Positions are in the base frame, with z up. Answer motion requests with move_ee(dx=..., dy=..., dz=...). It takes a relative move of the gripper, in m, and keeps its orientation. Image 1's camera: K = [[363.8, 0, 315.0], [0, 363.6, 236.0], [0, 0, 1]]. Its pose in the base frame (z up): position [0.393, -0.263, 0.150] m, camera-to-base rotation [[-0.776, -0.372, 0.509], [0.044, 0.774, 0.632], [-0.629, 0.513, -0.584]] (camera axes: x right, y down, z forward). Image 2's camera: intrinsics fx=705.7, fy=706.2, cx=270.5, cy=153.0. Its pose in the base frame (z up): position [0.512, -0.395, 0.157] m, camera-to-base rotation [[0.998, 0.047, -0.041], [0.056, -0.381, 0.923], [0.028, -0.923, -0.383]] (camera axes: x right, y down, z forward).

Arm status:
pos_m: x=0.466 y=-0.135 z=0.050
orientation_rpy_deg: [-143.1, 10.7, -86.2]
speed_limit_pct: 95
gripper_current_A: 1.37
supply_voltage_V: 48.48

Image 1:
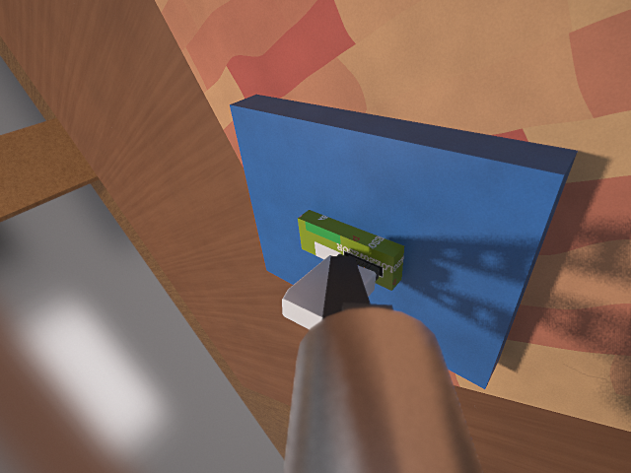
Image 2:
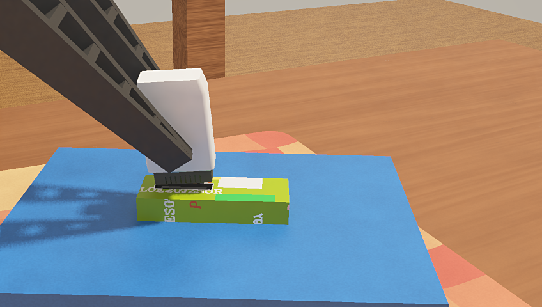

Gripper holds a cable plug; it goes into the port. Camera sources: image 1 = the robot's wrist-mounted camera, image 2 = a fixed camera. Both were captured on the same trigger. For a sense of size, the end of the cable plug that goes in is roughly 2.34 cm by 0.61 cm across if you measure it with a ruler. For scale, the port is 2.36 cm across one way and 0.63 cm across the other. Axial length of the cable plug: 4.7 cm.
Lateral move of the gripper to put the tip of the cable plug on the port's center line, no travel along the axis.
move_ee(dx=0.000, dy=0.001, dz=0.000)
